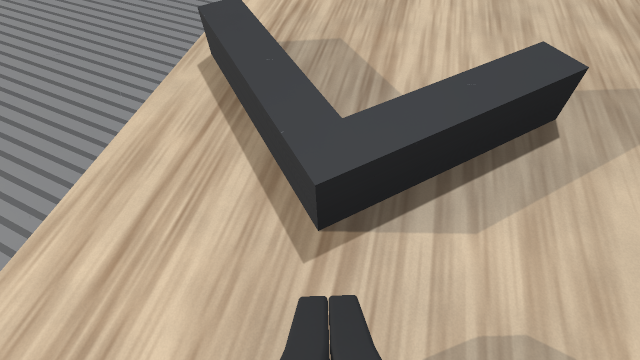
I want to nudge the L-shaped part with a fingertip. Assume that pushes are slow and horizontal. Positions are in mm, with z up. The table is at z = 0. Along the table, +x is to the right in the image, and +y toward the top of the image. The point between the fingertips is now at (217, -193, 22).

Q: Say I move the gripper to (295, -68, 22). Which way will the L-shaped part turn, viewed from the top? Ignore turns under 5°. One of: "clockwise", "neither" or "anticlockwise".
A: anticlockwise

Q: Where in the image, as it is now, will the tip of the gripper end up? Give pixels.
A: (473, 78)

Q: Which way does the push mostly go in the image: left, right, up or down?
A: up
